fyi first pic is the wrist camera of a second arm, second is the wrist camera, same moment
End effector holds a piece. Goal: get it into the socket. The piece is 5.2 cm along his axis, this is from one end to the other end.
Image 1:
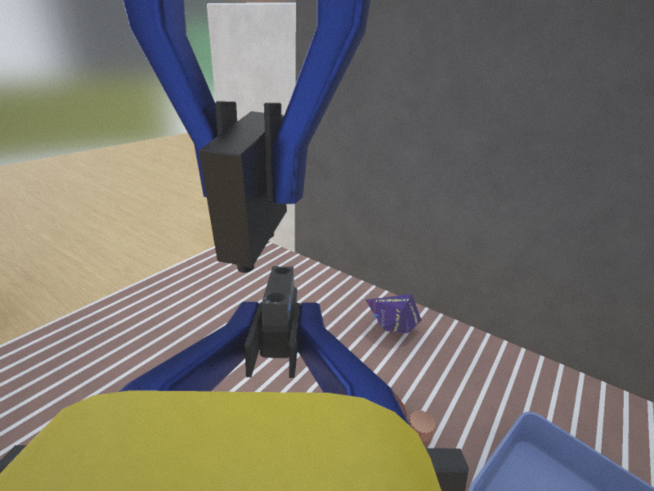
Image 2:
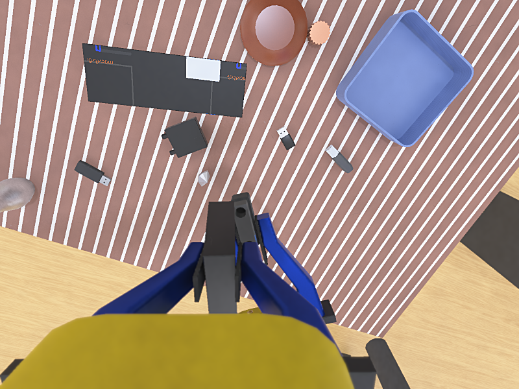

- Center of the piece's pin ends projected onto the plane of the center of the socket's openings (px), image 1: (257, 270)
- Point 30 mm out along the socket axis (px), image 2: (243, 251)

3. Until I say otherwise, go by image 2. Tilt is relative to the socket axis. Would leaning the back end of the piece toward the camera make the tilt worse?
No

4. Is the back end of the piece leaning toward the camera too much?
No

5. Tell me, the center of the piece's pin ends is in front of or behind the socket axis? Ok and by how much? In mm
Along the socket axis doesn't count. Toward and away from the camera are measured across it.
In front, 6 mm

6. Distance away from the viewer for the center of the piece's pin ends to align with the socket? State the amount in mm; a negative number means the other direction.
6

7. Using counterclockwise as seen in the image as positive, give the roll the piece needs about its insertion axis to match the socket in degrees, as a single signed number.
13.2

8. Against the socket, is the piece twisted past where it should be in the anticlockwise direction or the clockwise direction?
clockwise

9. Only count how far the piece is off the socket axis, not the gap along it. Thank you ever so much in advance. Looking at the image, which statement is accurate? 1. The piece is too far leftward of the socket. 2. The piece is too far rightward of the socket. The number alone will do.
1

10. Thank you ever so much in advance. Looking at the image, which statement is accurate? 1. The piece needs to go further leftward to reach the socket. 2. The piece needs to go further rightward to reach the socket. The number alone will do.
2
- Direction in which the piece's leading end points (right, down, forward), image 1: [-0.04, 0.81, 0.59]
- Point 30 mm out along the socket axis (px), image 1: (277, 211)

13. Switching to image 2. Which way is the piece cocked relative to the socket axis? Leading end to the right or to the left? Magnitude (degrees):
Left, 6.6°

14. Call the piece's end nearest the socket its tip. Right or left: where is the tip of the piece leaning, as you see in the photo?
left
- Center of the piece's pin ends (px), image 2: (223, 222)
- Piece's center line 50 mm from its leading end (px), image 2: (221, 286)
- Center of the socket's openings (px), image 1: (279, 283)

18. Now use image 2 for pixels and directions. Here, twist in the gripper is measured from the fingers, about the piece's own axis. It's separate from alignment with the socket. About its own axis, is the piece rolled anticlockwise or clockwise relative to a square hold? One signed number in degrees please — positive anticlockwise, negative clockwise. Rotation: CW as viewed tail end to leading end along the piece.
-0.5
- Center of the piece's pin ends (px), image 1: (256, 251)
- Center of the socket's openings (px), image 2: (245, 229)
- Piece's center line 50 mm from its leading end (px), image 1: (246, 135)
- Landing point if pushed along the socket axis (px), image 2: (224, 216)
